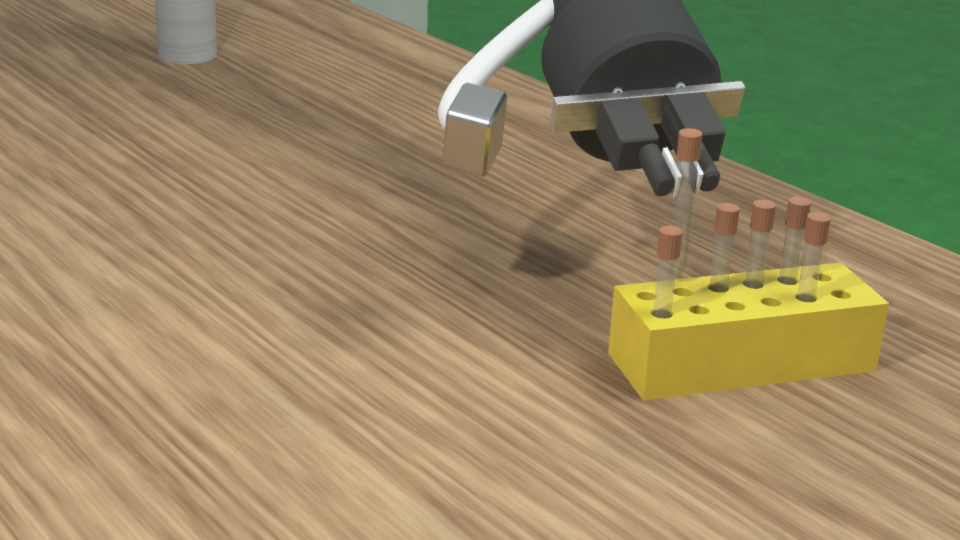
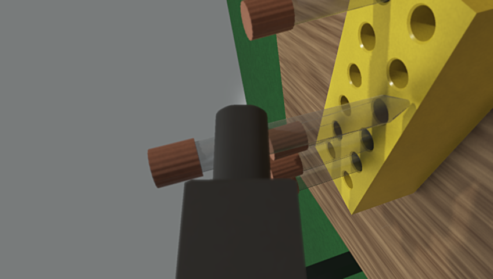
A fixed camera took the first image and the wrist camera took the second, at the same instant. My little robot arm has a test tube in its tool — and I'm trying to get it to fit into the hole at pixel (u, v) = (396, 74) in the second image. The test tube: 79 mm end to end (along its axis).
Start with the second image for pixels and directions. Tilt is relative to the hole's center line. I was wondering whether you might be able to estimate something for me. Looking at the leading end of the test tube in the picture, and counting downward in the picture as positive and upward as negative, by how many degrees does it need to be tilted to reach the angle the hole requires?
-3°
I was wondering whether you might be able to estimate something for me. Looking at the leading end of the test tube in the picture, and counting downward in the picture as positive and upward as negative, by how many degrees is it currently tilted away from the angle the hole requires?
+3°
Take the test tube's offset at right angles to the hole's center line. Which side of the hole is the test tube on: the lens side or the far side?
the lens side
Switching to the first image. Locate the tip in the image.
x=677, y=277
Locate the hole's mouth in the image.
x=682, y=291
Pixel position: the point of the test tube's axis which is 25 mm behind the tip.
x=681, y=233
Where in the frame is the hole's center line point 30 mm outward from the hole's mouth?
x=688, y=236
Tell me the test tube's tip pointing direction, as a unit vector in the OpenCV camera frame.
[-0.01, 0.88, 0.48]
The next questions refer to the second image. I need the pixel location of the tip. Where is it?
x=407, y=103
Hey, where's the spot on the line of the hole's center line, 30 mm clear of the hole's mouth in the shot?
x=311, y=99
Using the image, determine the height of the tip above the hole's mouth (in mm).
2.1
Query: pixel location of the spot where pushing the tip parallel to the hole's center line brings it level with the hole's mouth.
x=413, y=101
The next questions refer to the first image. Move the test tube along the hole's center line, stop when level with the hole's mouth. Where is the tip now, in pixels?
x=677, y=281
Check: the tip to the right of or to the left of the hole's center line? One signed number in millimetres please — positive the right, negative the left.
-3.2
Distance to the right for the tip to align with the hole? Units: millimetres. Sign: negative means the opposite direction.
+3.2
